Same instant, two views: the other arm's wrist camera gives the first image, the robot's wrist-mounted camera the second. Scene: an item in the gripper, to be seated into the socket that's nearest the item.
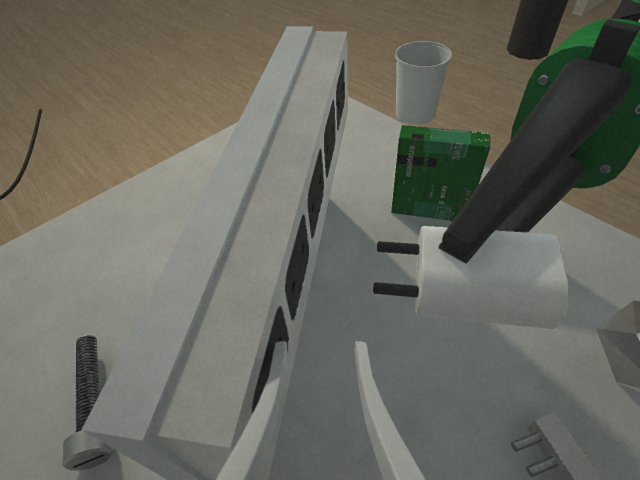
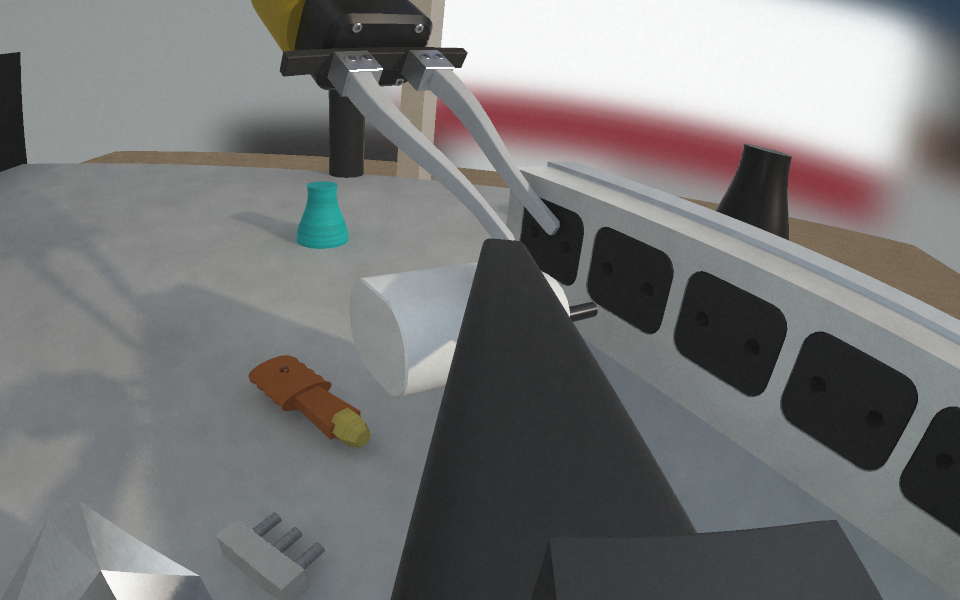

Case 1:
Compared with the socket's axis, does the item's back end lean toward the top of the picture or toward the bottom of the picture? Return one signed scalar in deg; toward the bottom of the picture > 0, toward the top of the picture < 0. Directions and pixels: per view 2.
-1
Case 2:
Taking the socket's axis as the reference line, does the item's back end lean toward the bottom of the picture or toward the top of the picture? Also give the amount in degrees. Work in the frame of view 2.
1 degree up
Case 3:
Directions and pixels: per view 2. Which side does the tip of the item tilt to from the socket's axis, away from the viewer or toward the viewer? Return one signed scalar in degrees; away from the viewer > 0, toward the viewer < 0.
1
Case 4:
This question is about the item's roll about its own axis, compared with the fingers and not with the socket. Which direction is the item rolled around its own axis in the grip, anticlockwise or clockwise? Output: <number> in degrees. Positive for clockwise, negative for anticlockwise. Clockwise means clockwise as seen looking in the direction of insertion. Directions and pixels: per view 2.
-4
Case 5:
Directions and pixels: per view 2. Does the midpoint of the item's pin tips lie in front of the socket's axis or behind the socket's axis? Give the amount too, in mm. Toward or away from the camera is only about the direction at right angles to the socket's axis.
3.4 mm in front
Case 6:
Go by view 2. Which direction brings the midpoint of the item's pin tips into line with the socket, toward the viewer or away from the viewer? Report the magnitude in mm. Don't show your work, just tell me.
3.4 mm away
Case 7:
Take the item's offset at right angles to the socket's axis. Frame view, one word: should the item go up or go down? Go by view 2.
up
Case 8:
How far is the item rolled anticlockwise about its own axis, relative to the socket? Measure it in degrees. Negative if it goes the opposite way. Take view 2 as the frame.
4
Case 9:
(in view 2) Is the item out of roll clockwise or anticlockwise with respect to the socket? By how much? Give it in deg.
4 degrees anticlockwise
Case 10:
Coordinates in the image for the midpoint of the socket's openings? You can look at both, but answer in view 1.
[298, 267]
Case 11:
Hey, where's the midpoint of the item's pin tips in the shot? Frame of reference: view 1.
[375, 266]
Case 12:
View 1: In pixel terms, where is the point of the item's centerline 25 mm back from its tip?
[442, 271]
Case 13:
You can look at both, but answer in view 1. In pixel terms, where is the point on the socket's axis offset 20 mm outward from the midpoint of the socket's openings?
[349, 272]
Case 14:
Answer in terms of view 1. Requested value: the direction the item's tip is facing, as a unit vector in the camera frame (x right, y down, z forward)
[-0.98, -0.07, 0.16]
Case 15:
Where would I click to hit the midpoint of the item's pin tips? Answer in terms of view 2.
[571, 297]
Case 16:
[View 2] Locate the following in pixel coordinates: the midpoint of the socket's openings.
[626, 279]
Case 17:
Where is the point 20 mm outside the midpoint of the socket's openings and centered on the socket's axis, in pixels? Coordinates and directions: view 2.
[585, 288]
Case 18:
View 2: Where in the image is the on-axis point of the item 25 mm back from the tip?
[504, 311]
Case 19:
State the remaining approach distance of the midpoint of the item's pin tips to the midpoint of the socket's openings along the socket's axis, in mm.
29.4 mm
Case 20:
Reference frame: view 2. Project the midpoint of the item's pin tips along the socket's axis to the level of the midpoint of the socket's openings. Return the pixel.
[634, 283]
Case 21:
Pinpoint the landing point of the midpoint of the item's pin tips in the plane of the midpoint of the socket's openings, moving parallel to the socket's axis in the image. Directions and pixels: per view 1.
[300, 259]
